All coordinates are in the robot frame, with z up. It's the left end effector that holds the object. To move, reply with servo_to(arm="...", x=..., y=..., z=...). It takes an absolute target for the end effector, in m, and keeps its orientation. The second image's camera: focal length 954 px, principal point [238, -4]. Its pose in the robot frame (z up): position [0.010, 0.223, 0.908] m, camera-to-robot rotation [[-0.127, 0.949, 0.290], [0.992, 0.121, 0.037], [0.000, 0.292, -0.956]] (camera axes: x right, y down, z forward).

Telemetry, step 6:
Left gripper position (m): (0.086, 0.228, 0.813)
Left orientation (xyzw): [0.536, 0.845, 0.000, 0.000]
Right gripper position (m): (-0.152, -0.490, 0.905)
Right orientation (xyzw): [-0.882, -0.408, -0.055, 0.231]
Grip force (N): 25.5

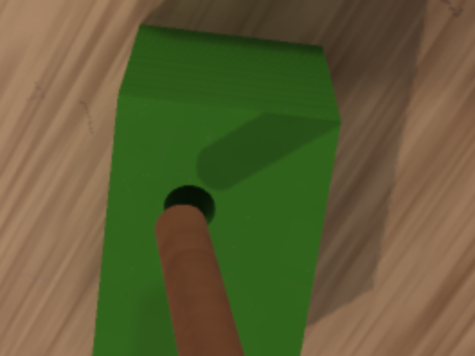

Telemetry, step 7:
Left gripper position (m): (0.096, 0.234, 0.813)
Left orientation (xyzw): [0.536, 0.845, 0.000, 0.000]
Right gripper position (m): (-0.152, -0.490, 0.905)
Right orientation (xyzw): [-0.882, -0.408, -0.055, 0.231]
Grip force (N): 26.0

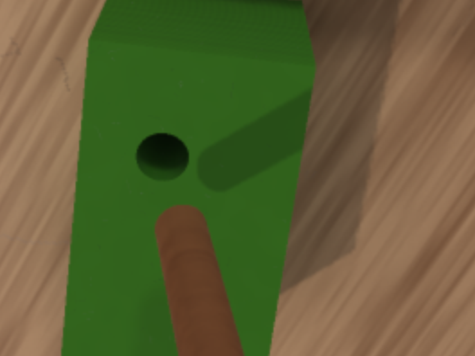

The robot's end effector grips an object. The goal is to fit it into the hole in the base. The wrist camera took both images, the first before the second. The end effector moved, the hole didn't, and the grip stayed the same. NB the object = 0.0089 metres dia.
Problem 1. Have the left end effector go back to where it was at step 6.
servo_to(arm="left", x=0.086, y=0.228, z=0.813)
